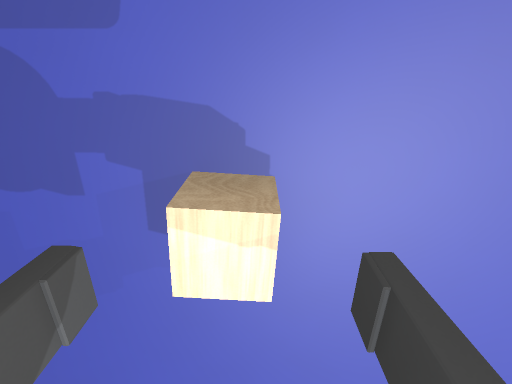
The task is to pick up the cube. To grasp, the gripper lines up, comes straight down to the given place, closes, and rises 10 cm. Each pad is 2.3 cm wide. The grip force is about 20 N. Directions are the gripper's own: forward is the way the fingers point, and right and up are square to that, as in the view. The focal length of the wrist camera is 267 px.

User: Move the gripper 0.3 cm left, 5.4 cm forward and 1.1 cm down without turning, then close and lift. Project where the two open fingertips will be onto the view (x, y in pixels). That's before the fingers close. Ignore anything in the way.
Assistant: (150, 223) and (311, 226)

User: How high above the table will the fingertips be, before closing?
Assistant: 0.9 cm

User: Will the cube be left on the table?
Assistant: No

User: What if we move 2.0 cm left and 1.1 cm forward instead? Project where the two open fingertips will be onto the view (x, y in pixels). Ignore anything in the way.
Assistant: (53, 255) and (288, 260)

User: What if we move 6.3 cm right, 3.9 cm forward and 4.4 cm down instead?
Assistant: (276, 297) and (439, 300)

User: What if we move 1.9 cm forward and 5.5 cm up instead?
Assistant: (86, 87) and (364, 92)
